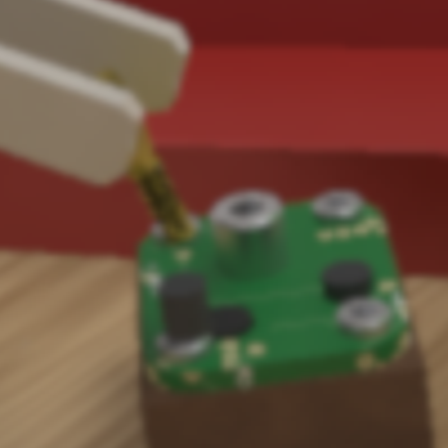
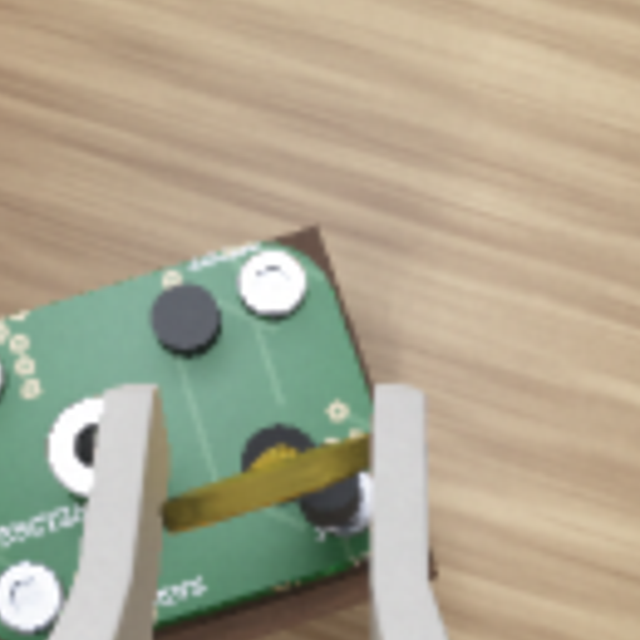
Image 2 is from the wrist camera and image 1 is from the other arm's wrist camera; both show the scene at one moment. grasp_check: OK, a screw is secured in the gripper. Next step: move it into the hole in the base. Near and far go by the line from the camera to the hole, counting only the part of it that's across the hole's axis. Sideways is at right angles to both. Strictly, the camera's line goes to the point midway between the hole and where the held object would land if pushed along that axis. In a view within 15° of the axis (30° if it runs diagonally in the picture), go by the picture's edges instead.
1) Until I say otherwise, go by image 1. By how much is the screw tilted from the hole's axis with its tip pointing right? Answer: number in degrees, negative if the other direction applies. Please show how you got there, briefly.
Tip at (180, 236)
20 mm back along its center line: (107, 96)
If it were straight, that would be at (157, 88)
The difference has a component of 50.8 px left
At about 8.38 px/mm, that's 50.8 / 8.38 = 6.1 mm
Its rear end leans asin(6.1 / 20) = 18° that way, so its tip points right
Answer: 18
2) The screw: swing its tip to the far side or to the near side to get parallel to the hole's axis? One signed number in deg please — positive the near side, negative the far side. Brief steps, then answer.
If it were straight, the screw would be seen about 63° from end-on
It's seen about 71° from end-on
Its rear end leans 71 - 63 = 8° to the far side, so its tip points to the near side
Answer: -8
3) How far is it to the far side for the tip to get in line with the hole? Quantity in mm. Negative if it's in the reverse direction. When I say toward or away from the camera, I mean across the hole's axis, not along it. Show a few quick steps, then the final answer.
Image 1: tip at (180, 236), hole at (245, 208)
Image 2: tip at (283, 467), hole at (97, 445)
Let g be the gap along the axis, d the offset away from image 1's camera, and s the offset to the right in image 1
s ≈ -8.7 mm
In image 1 it looks -2.3 mm out along the axis: 0.9 g + 0.45 d + 0.01 s = -2.3
In image 2 it looks 12.4 mm across the axis (right is positive): -0.97 d + 0.25 s = 12.4
Solving: g = 5.1 mm, d = -15.0 mm
Answer: 15.0
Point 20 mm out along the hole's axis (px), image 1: (226, 68)
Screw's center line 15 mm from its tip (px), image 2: (269, 482)
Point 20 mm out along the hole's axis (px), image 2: (55, 378)
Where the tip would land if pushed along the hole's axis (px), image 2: (287, 481)
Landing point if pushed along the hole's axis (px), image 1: (186, 271)
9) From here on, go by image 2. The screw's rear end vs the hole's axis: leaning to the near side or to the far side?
Near side
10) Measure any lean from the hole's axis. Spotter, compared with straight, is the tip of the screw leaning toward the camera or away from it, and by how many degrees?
Away from the camera, 17°
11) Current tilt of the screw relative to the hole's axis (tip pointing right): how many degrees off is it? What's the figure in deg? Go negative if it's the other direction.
8
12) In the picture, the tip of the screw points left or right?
right
